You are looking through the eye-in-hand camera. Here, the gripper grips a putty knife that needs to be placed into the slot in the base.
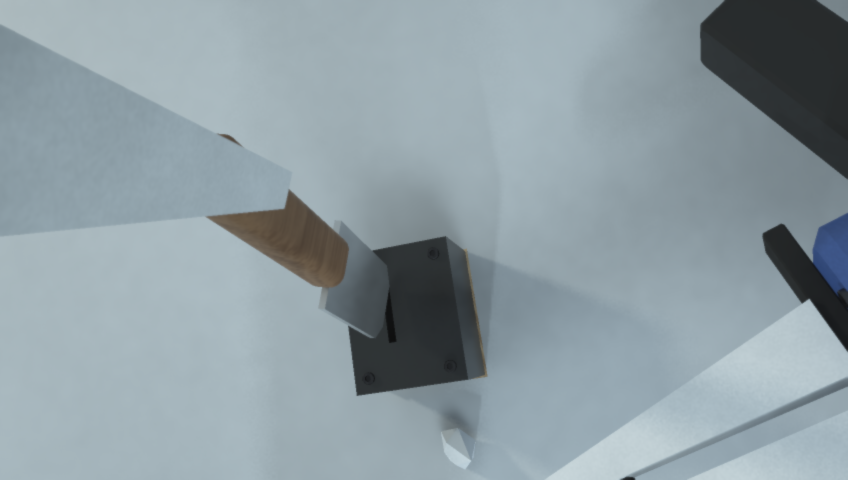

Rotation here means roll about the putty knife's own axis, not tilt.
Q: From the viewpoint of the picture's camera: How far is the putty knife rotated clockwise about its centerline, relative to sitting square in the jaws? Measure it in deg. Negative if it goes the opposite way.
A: -9
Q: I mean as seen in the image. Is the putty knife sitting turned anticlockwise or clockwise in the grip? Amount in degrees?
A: anticlockwise, 9 deg
